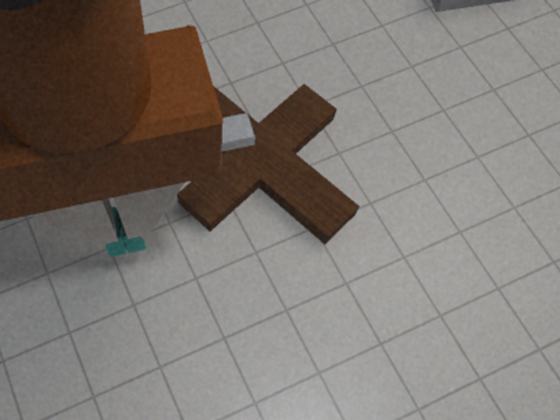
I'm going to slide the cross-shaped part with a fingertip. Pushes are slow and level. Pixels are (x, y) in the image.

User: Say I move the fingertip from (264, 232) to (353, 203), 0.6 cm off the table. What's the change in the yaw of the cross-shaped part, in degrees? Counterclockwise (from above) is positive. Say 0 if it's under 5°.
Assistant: 27

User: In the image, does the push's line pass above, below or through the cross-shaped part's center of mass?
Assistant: Below it

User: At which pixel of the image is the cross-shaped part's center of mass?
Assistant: (258, 155)

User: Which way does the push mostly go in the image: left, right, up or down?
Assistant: right
